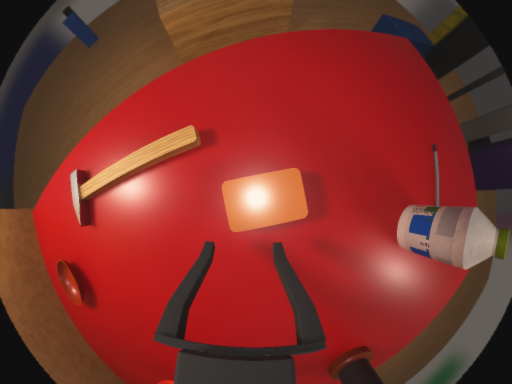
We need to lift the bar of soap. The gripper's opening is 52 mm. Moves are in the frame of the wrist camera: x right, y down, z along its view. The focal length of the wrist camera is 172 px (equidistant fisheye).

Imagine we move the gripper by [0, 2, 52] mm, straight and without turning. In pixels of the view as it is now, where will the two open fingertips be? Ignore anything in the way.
[224, 233] and [268, 233]

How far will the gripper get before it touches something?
About 34 mm

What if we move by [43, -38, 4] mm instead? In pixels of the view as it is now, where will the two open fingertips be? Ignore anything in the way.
[262, 202] and [318, 202]
